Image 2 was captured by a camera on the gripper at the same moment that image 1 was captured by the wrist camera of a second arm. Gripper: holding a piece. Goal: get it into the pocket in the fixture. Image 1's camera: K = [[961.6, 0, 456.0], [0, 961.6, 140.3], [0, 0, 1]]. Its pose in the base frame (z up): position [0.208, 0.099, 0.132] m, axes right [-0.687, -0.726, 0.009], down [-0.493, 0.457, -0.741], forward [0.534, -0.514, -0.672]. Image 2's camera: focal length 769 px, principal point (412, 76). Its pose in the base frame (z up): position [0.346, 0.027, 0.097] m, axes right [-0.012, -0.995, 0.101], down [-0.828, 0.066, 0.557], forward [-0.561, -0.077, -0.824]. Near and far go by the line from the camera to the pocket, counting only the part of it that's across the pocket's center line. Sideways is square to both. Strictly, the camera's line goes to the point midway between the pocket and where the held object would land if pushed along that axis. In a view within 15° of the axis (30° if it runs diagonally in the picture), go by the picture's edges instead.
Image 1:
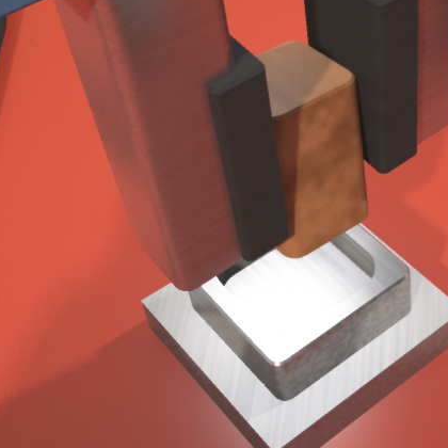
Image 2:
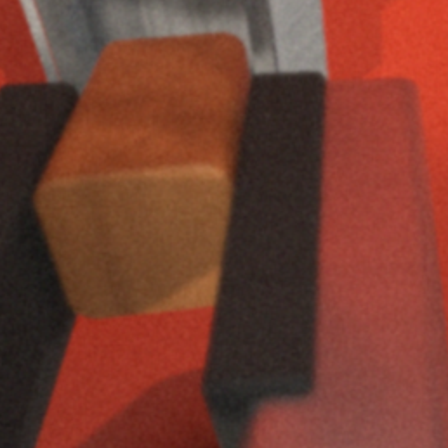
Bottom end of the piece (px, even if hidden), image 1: (304, 215)
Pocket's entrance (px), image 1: (295, 267)
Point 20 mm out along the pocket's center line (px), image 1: (281, 175)
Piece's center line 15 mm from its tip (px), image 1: (292, 136)
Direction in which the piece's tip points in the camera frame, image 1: [0.02, 0.80, 0.60]
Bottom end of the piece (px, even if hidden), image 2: (183, 95)
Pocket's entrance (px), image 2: (166, 61)
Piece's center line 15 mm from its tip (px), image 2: (164, 175)
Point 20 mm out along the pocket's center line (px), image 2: (133, 169)
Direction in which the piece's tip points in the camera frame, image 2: [-0.14, -0.48, 0.87]
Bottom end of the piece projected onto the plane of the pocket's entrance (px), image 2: (193, 54)
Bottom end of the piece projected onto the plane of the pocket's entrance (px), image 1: (310, 253)
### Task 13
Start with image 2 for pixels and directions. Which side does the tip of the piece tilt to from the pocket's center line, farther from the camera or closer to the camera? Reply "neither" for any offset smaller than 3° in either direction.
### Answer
Farther
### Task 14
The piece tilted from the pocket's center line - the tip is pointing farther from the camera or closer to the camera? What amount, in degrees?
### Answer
5° farther
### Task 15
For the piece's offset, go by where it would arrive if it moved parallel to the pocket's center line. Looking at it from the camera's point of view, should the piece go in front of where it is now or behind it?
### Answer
behind
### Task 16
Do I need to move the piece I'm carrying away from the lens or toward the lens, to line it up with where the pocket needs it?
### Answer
I need to move it away from the lens.
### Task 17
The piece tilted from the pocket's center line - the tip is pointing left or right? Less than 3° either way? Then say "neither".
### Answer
neither
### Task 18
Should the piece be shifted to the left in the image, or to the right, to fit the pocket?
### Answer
It should be shifted to the left.
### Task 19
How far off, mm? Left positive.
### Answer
-3 mm
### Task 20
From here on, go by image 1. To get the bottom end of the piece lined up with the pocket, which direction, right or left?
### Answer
Left
